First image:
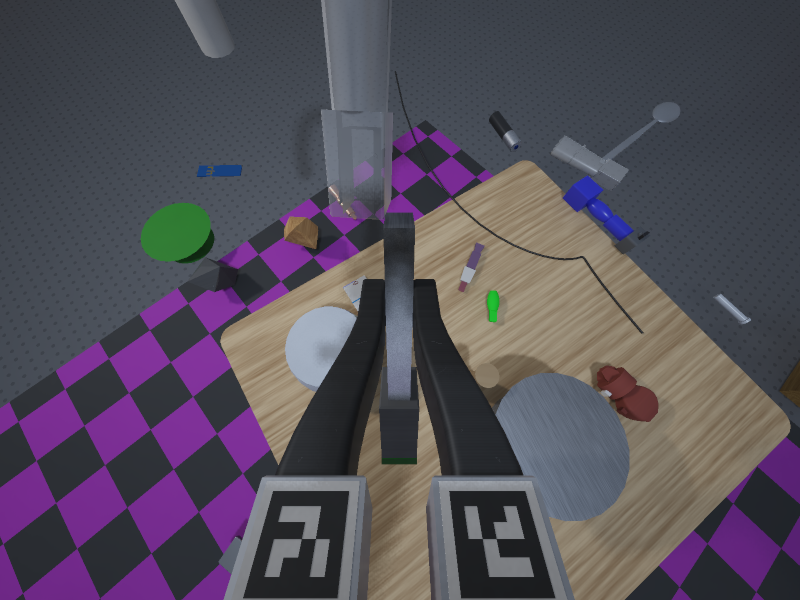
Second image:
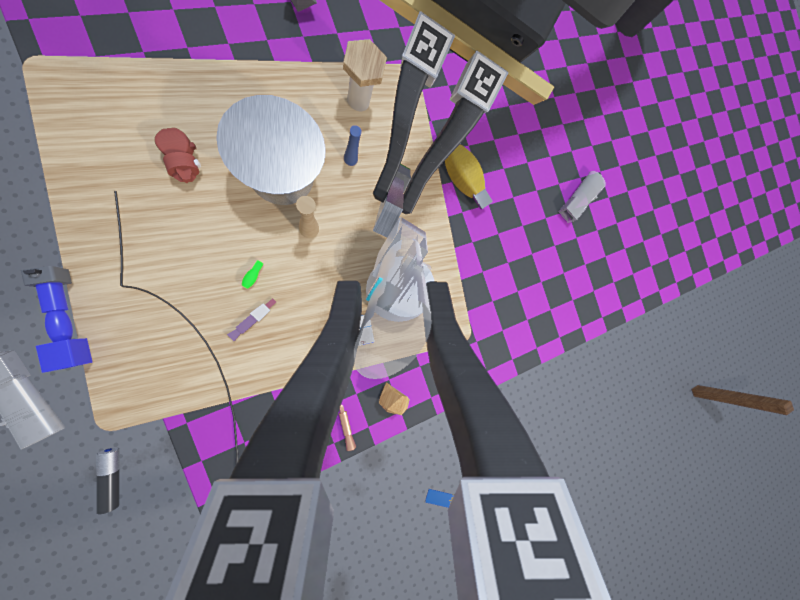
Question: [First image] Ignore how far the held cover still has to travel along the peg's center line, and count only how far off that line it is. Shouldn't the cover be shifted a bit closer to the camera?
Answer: Yes
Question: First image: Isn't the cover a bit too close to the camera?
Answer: No
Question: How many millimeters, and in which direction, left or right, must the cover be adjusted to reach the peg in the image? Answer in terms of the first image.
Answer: 10.5 mm, right
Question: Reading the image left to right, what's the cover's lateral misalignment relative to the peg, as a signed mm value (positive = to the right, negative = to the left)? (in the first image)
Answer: -10.5 mm
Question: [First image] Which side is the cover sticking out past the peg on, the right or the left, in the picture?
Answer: left
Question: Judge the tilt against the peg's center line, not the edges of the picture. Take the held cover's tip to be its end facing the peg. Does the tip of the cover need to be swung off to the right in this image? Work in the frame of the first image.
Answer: Yes.
